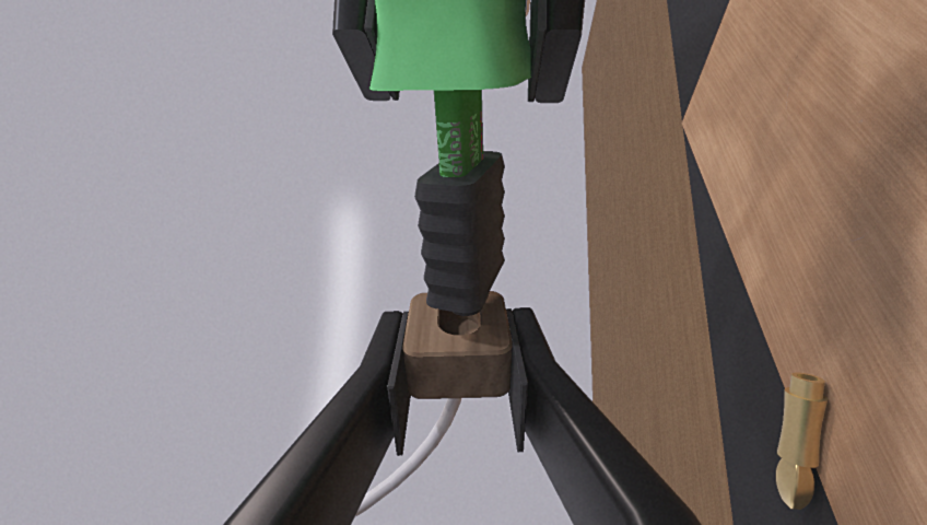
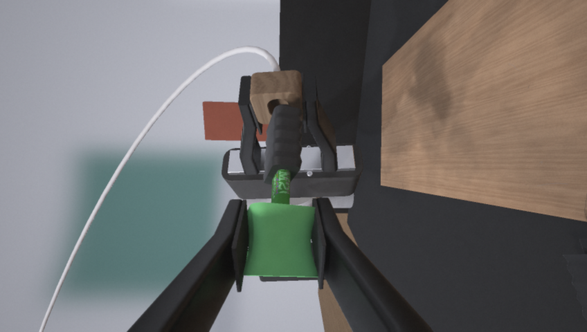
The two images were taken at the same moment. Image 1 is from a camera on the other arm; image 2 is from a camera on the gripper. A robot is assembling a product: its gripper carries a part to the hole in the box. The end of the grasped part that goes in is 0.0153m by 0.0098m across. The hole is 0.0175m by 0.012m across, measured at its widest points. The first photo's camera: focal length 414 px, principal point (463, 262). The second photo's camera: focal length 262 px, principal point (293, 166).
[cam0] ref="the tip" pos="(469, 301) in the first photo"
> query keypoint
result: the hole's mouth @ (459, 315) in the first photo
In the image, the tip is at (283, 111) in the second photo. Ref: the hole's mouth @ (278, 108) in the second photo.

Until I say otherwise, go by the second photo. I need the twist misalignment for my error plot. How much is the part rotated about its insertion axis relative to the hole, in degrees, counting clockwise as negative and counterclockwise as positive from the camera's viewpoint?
-20°
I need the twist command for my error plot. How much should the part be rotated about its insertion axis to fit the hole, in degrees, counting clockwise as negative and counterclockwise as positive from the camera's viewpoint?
20°
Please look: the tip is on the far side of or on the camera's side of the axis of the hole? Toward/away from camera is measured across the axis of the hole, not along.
Camera's side
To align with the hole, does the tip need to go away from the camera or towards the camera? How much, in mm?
2.3 mm away
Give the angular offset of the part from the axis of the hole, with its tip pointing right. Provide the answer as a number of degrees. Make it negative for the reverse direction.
2
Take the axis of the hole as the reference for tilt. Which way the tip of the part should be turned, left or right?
It should be turned to the left.
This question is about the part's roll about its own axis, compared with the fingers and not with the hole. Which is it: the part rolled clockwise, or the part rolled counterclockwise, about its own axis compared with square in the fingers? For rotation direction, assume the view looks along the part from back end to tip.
Clockwise
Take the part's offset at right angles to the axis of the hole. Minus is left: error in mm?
2.7 mm
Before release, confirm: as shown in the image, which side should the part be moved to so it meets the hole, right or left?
Left
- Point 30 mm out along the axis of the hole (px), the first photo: (456, 219)
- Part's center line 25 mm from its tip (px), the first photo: (465, 222)
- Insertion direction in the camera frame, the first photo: [0.02, 0.88, 0.48]
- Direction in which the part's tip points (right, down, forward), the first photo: [0.05, 0.87, 0.48]
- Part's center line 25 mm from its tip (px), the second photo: (282, 150)
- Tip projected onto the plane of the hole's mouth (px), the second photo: (283, 106)
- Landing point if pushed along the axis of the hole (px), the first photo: (469, 311)
